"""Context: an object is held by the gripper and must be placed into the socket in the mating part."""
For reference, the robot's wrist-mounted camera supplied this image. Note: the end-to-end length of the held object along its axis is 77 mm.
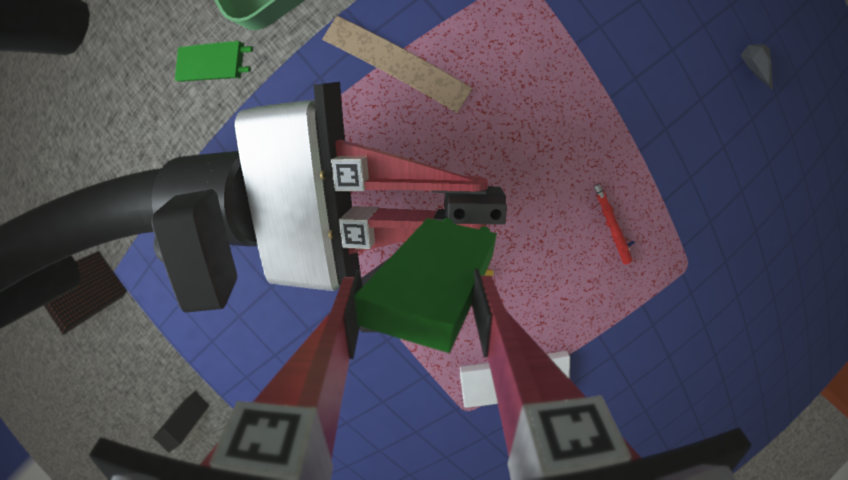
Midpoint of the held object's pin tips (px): (466, 227)
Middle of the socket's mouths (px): (477, 214)
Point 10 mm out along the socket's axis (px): (479, 222)
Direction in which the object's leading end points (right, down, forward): [0.34, -0.40, 0.85]
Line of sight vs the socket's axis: 22°
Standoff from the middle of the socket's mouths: 7.6 mm
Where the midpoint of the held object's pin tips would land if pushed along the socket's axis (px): (465, 220)
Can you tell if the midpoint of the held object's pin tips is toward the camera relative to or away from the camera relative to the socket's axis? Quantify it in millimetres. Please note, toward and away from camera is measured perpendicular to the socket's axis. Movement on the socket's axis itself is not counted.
Away, 1.8 mm
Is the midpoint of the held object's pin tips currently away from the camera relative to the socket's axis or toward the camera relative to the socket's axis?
Away
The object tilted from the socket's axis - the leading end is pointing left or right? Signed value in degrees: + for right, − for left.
18
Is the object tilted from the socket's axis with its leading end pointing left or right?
Right
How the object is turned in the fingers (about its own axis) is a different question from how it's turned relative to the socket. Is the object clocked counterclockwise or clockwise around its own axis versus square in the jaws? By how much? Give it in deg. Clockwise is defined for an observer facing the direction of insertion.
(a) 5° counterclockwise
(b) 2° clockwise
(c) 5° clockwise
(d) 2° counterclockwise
c
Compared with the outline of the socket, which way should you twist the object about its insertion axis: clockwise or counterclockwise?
Twist it counterclockwise.
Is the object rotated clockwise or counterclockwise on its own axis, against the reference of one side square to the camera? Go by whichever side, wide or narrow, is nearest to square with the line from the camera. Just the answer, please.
Counterclockwise
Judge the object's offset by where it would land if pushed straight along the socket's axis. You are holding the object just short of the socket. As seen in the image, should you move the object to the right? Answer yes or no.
Yes
